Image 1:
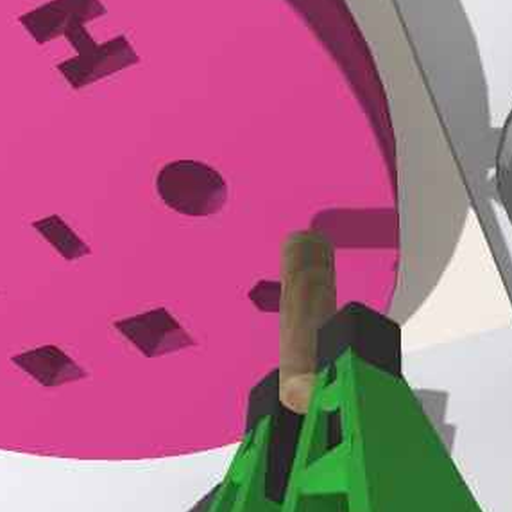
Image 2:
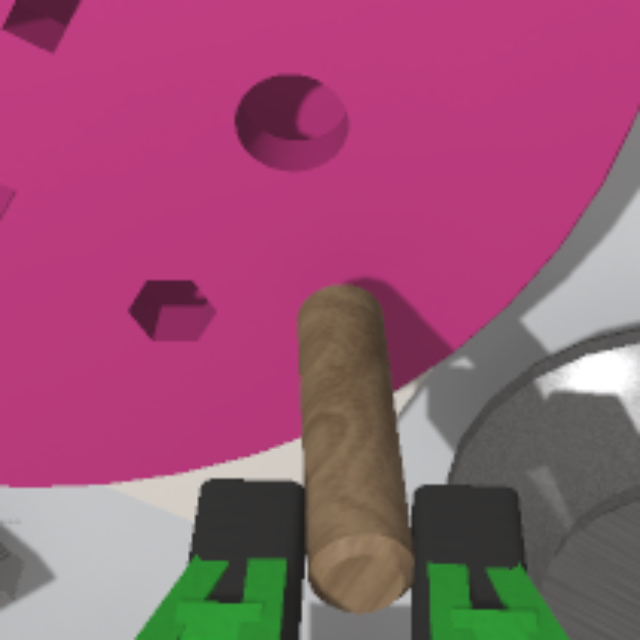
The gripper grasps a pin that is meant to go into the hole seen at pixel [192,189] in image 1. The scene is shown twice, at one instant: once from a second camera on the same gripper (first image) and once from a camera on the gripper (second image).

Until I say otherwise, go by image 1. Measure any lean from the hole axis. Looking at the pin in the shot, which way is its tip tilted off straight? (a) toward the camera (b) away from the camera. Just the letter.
b
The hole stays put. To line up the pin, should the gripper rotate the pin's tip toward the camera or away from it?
Rotate the tip 5° toward the camera.
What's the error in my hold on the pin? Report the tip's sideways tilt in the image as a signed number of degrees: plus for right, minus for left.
-2°
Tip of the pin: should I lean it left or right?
Right.
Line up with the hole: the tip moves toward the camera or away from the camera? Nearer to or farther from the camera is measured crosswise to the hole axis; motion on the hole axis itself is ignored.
Toward
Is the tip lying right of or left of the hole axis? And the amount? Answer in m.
Right, 0.0192 m
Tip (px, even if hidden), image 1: (307, 246)
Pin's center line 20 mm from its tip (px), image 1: (309, 334)
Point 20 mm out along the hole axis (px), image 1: (174, 280)
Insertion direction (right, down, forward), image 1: [0.00, -0.82, 0.58]
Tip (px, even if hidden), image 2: (339, 312)
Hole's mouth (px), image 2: (291, 123)
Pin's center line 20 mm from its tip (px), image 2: (352, 462)
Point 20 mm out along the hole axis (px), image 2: (276, 250)
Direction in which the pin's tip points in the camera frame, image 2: [-0.07, -0.44, 0.90]
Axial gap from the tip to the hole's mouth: 0.0046 m
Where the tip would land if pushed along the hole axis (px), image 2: (341, 283)
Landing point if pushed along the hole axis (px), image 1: (309, 227)
